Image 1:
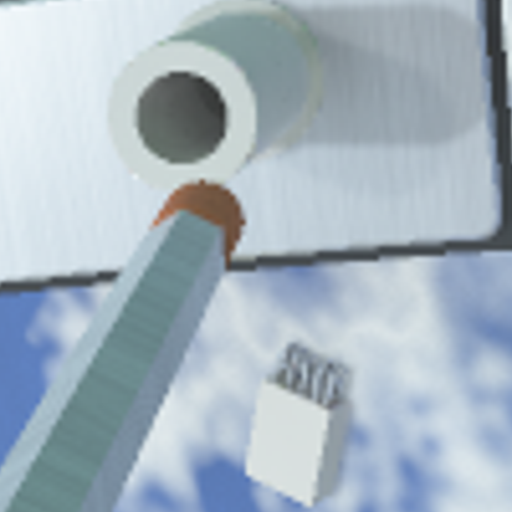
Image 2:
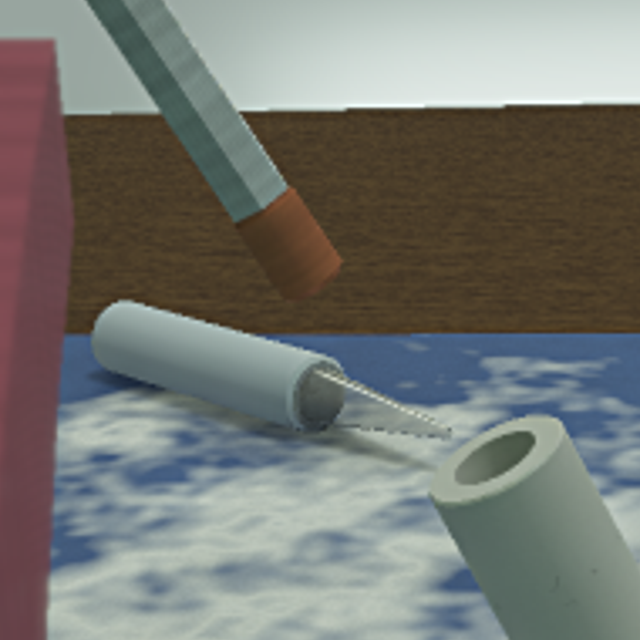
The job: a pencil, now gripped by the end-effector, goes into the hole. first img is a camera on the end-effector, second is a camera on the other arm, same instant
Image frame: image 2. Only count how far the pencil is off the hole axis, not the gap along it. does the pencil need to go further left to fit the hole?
no
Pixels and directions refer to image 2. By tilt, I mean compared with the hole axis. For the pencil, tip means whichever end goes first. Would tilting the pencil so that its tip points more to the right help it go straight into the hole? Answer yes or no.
no
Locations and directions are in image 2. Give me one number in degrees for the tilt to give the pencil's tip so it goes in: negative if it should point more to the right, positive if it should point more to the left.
+5°
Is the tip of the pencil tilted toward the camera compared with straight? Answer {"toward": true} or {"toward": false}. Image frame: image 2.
{"toward": true}
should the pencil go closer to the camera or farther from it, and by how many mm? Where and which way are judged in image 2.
closer to the camera, 7.4 mm
